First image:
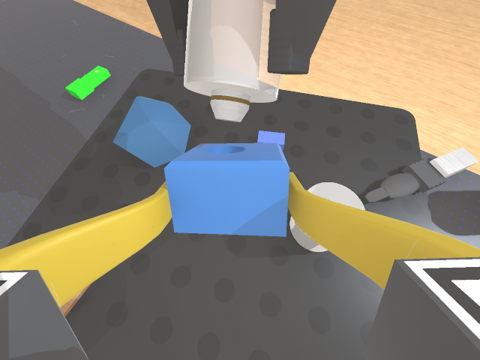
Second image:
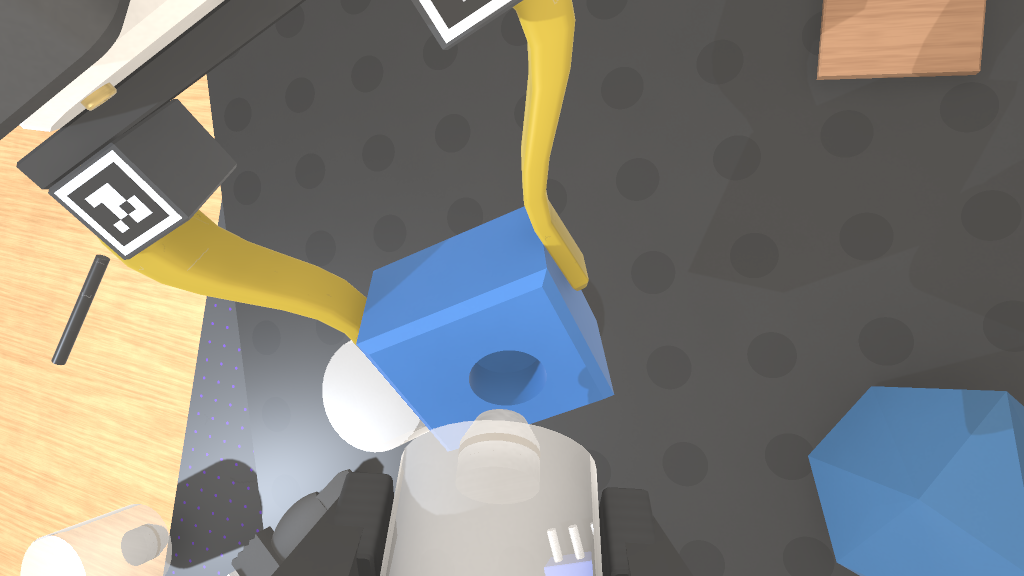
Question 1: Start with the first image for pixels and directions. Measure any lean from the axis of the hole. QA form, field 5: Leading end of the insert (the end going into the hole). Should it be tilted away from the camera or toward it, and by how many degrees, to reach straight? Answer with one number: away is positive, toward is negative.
5°
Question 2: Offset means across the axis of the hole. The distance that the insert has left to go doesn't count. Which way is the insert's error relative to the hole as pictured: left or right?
Right
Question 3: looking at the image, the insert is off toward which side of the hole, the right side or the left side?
the right side
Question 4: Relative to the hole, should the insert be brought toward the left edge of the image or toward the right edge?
It should be brought toward the left edge.
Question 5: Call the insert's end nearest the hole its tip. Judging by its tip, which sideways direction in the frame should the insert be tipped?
Right
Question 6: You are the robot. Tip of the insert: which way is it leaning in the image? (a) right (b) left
b
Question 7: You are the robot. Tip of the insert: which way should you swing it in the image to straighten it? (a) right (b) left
a
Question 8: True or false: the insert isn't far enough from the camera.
True
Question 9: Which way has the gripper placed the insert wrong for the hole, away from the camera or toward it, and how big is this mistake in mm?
Toward the camera, 1.1 mm.
